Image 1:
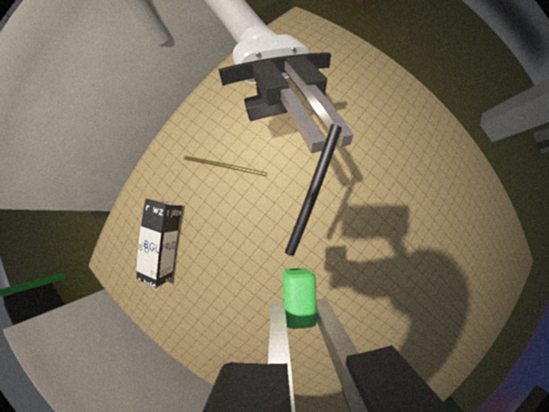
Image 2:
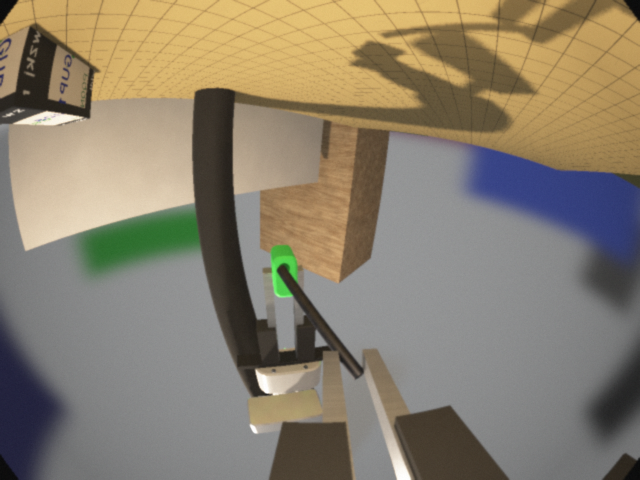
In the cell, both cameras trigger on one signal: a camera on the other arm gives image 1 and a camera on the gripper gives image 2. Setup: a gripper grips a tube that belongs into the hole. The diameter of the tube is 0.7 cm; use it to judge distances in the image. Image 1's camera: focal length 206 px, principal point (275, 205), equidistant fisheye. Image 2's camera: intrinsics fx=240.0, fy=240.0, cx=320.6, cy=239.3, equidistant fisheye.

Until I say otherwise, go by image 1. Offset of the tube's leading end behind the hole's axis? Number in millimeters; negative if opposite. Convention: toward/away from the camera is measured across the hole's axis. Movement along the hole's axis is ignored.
3.6
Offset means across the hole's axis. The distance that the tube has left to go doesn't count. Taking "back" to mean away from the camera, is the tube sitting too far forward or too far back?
too far back
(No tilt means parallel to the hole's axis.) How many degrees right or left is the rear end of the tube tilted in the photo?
22° right.
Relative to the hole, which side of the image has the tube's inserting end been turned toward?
Left
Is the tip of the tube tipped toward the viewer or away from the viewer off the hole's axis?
Away
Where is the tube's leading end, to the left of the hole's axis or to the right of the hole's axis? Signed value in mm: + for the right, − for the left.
-3.3
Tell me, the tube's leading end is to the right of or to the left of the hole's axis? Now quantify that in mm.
Left, 3.3 mm
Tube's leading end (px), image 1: (289, 253)
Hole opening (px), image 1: (295, 269)
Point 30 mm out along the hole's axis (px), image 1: (293, 222)
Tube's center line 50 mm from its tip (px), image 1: (317, 180)
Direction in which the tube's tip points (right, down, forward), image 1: [-0.32, 0.92, 0.24]
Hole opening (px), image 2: (284, 268)
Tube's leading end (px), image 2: (281, 269)
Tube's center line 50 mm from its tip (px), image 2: (322, 326)
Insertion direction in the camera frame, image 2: [-0.25, -0.25, 0.94]
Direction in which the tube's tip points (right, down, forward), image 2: [-0.54, -0.57, 0.61]
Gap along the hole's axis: 10.2 mm
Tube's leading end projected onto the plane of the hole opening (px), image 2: (279, 263)
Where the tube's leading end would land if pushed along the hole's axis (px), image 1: (290, 268)
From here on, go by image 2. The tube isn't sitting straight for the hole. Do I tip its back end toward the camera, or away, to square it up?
Toward
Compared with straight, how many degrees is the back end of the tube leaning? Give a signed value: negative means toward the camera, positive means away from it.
+28°
